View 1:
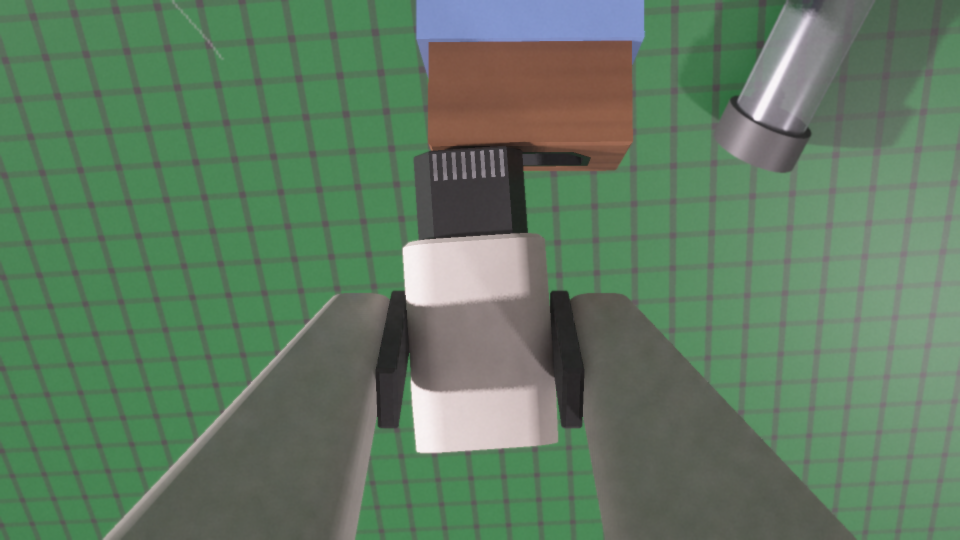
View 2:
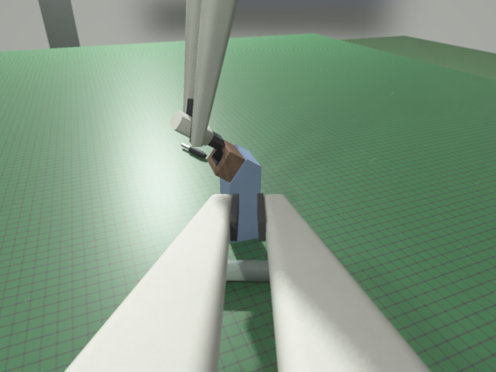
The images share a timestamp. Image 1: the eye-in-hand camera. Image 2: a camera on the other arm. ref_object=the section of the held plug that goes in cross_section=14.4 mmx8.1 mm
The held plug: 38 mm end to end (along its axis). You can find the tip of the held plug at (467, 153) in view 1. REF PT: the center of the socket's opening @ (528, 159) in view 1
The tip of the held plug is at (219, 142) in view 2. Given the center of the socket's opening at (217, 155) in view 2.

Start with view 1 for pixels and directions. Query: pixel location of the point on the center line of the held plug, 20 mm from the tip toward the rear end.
(477, 304)
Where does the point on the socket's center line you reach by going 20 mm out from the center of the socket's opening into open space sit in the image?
(529, 302)
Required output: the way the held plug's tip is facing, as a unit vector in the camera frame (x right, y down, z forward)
[-0.07, -0.99, 0.08]
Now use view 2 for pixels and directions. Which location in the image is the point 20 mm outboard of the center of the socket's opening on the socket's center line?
(194, 144)
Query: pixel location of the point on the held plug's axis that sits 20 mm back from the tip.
(197, 131)
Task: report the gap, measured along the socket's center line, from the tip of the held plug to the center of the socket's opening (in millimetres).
1
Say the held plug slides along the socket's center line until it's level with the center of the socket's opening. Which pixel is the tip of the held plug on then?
(220, 142)
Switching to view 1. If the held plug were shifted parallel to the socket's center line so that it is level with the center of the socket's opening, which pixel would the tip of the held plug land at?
(467, 149)
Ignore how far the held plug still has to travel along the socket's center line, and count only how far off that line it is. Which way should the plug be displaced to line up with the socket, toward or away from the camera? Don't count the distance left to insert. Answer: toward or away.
away
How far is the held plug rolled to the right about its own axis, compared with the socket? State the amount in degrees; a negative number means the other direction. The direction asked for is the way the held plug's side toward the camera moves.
2
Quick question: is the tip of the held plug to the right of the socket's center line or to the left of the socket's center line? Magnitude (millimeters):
8 mm left
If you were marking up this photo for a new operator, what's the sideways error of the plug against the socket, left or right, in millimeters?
Left, 8 mm
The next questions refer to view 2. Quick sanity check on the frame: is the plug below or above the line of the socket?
Above
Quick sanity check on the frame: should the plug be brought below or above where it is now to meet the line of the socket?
Below
